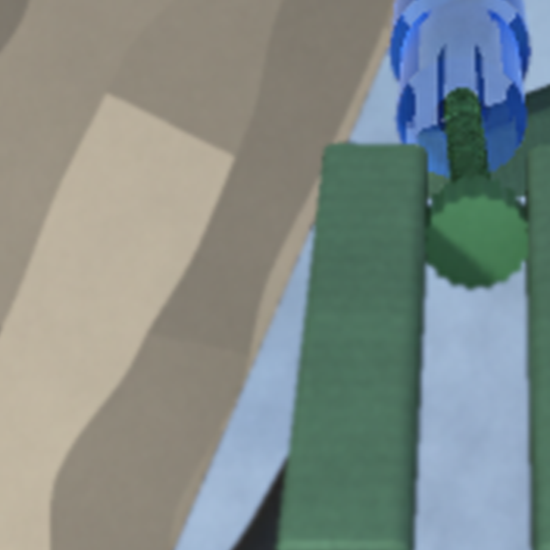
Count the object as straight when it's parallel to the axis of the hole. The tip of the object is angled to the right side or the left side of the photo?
It is angled to the left side.

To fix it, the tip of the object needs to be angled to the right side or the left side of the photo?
It needs to be angled to the right side.

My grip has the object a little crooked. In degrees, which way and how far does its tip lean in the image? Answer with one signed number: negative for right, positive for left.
2°

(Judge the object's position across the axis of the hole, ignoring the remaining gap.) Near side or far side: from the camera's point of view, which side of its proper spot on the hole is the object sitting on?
Near side

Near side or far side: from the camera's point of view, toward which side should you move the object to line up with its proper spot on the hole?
Far side

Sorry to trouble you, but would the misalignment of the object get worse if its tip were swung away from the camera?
No

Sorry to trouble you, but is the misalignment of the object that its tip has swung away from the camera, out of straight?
No
